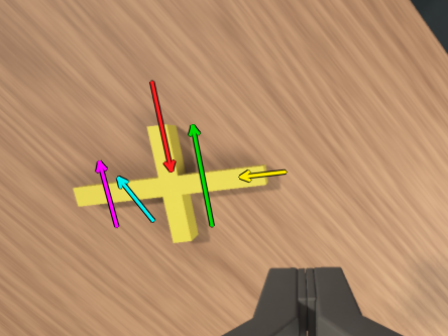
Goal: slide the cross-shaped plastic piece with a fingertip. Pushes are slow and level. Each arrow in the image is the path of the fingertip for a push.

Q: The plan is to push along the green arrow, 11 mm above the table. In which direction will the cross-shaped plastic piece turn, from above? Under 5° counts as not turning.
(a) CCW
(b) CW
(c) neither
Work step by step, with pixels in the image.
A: The push goes from (212, 225) to (192, 126).
In the image, it goes mostly up.
The center of mass is at (174, 184).
The push's line passes right of the center of mass.
Pushing up, right of the center of mass, turns it counterclockwise.
Answer: a
